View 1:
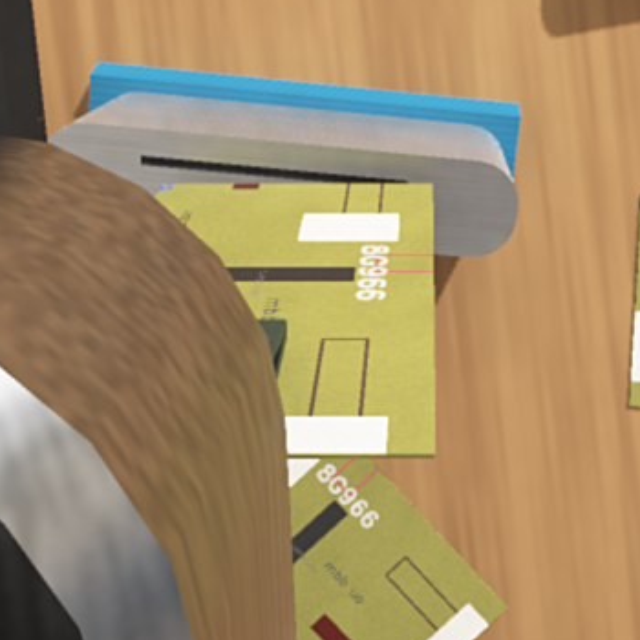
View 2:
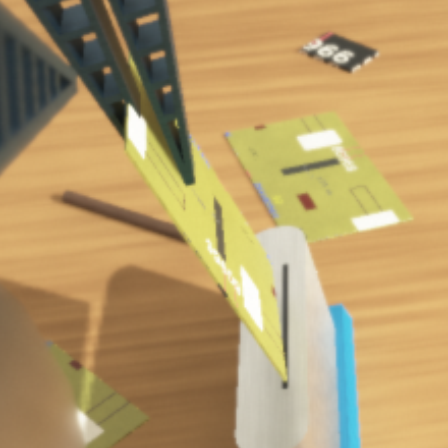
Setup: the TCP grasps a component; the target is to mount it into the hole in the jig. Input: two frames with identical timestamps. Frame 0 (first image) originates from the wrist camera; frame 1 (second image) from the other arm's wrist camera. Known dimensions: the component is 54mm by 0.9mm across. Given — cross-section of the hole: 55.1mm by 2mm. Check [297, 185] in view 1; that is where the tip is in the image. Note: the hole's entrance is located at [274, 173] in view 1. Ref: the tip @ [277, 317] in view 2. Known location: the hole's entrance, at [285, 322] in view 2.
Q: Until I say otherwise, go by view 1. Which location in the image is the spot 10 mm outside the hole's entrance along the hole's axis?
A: [268, 184]
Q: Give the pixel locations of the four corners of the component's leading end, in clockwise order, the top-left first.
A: [169, 183], [425, 183], [425, 187], [170, 187]
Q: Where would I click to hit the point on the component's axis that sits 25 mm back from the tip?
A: [282, 241]
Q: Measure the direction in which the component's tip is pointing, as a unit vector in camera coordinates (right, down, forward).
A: [-0.01, -0.46, 0.89]
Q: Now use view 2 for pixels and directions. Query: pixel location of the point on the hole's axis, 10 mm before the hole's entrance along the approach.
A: [276, 299]
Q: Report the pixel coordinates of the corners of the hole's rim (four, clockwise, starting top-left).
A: [282, 265], [288, 264], [288, 387], [281, 388]
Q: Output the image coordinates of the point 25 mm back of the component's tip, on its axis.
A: [239, 260]
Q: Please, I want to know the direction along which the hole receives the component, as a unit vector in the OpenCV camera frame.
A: [0.28, 0.71, 0.64]
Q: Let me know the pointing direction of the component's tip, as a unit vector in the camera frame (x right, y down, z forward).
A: [0.45, 0.66, 0.60]
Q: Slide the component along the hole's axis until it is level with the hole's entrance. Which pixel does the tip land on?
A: [284, 335]
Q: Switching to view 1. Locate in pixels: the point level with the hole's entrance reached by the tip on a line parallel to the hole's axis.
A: [302, 177]
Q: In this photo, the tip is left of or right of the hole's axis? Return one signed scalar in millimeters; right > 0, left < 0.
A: 5.6
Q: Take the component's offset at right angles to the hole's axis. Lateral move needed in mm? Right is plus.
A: -5.6 mm
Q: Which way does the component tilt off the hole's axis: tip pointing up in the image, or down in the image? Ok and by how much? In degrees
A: 10 deg up
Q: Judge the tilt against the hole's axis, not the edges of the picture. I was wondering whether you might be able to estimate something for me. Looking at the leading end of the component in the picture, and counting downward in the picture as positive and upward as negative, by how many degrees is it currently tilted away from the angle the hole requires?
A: -10°
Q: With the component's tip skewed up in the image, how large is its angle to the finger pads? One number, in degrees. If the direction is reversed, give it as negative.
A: 10
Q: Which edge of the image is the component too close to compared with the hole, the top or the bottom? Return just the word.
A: bottom
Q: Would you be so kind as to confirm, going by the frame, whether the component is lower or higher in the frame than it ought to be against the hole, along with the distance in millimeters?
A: Lower, 0.9 mm
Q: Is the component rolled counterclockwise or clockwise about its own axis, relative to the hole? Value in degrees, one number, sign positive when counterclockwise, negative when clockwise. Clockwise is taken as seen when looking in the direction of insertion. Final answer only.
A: 6
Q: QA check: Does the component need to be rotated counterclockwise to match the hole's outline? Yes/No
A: No
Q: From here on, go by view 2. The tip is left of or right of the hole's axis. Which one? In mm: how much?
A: 1.7 mm left
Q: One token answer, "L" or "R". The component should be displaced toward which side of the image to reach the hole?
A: R
